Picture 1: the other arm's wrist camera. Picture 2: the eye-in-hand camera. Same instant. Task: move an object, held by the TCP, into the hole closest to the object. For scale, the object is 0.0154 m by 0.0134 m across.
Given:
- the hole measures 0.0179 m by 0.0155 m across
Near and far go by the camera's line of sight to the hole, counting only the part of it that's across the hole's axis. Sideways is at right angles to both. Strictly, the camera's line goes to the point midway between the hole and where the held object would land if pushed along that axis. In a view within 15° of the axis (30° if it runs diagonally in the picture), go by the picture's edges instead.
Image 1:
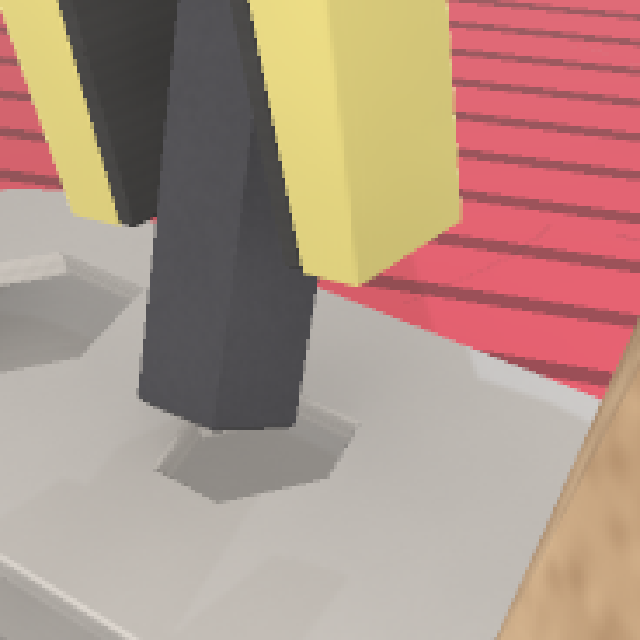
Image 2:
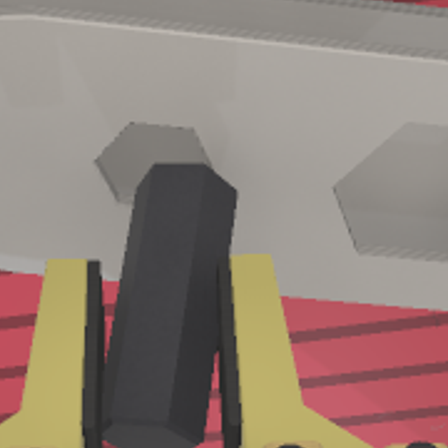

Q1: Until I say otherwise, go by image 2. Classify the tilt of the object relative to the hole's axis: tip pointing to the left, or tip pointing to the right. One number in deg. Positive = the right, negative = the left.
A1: +9.4
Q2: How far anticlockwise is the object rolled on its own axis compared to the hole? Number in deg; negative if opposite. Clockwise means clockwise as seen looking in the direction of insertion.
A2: +16.6
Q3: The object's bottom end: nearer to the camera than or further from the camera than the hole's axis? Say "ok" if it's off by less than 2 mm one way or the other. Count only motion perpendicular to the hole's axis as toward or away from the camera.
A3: ok
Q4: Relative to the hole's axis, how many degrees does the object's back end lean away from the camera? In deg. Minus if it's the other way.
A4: +17.5
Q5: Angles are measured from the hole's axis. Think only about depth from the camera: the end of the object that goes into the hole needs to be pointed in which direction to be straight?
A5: Away from the camera
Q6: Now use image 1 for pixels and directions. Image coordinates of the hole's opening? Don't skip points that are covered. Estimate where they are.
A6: (258, 444)
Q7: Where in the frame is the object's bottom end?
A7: (220, 401)
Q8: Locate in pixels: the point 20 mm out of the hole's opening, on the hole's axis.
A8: (207, 234)
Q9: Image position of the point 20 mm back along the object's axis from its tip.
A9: (249, 184)
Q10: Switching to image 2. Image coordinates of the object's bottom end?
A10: (187, 185)
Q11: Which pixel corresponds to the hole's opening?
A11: (154, 169)
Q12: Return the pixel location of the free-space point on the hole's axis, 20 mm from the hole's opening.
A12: (155, 263)
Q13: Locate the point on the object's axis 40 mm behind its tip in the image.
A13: (147, 437)
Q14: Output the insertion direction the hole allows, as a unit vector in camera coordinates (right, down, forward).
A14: [0.00, -0.76, 0.65]
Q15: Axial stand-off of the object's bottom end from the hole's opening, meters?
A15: 0.002 m
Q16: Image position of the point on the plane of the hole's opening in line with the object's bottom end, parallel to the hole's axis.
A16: (186, 175)
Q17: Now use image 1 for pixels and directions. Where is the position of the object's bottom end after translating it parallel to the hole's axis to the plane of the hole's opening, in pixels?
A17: (226, 424)
